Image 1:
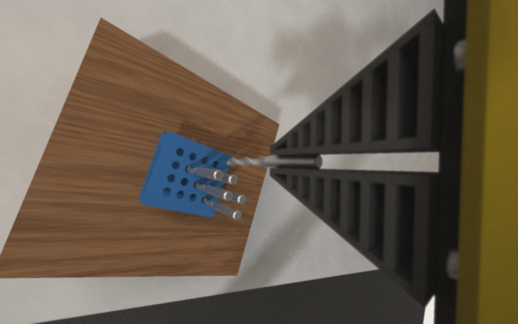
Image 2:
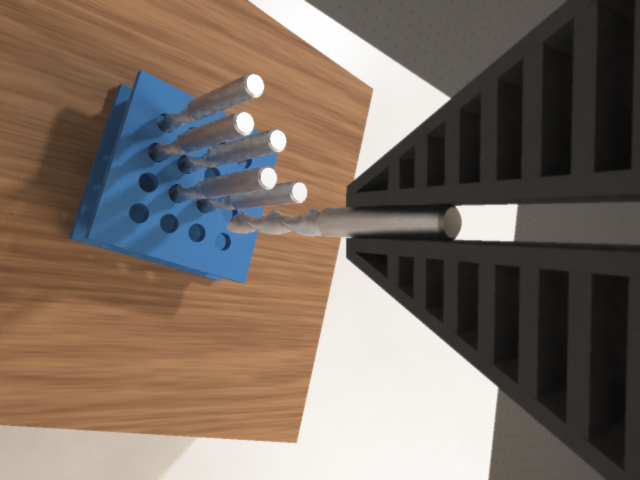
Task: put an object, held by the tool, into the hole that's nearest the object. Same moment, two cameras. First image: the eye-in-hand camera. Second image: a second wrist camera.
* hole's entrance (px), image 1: (205,160)
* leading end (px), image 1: (229,161)
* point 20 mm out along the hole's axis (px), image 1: (216,161)
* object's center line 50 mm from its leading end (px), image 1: (288,161)
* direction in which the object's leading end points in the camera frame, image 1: [-0.62, -0.03, 0.78]
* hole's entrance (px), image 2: (169,223)
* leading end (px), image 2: (234,222)
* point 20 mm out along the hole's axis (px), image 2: (199,221)
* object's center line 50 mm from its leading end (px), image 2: (376,222)
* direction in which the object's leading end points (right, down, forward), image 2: [-0.62, -0.03, 0.78]
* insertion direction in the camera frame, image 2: [-0.65, 0.01, 0.76]
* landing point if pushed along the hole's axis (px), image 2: (168,226)
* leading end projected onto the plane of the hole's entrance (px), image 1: (205,159)
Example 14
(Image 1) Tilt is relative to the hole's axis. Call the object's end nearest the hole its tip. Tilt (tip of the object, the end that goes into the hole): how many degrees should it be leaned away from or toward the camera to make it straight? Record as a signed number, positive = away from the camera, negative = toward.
2°
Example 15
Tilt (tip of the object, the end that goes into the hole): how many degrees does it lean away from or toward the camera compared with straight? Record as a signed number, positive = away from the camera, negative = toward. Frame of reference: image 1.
-2°
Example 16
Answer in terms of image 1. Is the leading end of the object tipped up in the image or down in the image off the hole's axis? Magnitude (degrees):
down, 2°
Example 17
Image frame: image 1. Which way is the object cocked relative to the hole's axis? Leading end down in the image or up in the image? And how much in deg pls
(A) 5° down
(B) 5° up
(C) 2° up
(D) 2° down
D
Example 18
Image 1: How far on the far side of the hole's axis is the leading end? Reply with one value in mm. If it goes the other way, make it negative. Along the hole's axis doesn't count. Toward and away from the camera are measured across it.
0.0
